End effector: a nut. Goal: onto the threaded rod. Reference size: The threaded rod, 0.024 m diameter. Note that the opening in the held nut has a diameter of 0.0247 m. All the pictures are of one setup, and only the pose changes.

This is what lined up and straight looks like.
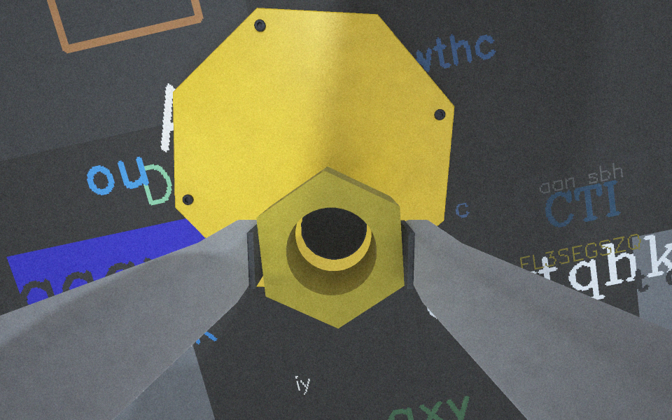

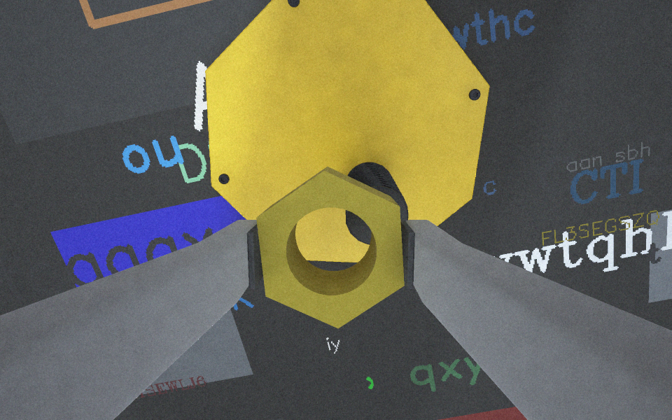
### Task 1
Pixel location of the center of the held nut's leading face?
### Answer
(333, 234)

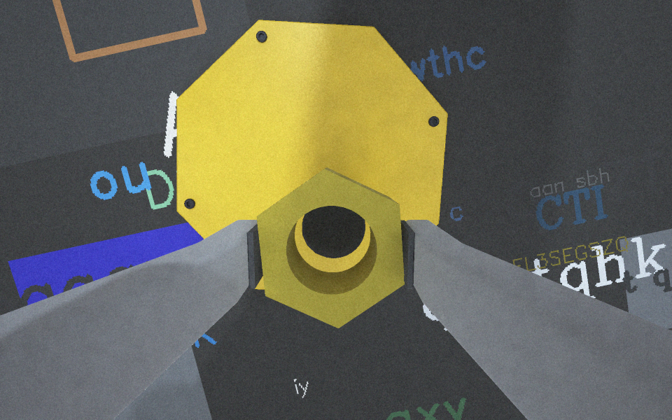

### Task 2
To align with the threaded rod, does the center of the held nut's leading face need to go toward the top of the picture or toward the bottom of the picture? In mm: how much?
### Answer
0.0 mm

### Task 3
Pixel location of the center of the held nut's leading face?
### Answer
(332, 235)

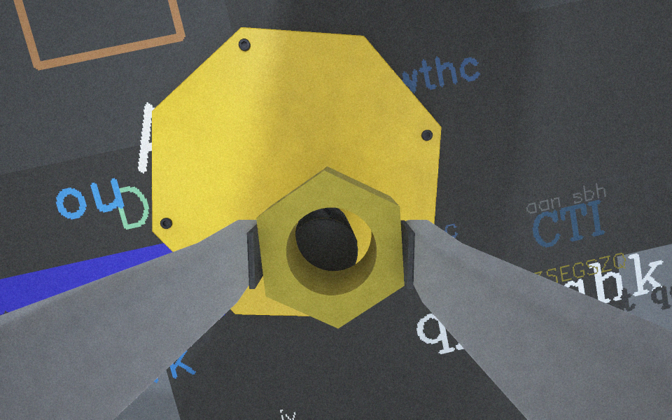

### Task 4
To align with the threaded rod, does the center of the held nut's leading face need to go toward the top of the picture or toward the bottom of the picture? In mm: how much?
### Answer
6.5 mm down

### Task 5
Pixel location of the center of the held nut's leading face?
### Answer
(333, 234)

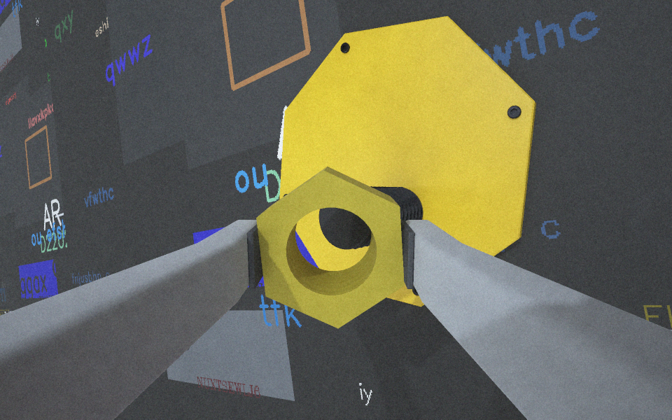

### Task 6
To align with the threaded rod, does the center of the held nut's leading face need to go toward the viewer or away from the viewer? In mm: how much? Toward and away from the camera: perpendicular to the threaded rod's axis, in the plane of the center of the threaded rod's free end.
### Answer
4.4 mm away

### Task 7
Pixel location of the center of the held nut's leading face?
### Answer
(333, 234)

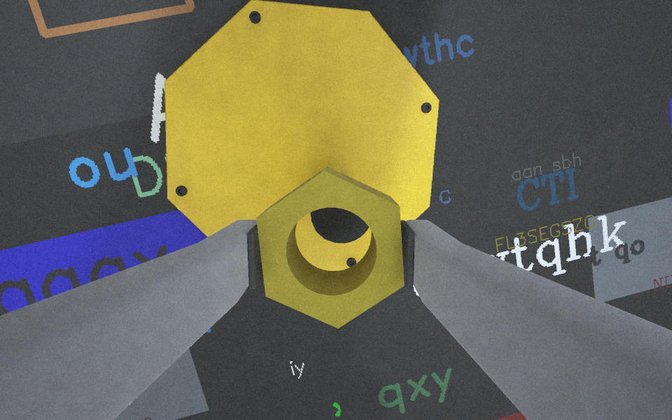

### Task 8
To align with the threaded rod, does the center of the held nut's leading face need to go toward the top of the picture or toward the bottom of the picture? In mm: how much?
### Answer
3.4 mm up

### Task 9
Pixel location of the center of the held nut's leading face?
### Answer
(333, 234)

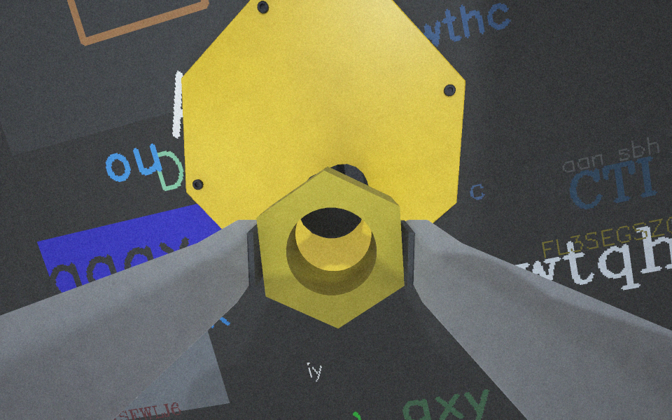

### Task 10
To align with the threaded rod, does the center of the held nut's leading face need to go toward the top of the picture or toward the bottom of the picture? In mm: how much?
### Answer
8.3 mm up

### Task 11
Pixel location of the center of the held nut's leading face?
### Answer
(333, 234)

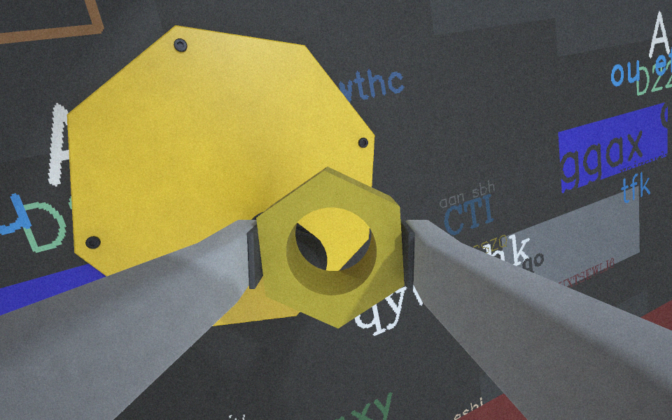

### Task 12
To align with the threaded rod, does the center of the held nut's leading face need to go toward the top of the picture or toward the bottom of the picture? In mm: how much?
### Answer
12.7 mm down

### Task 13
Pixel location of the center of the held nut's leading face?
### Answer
(333, 234)
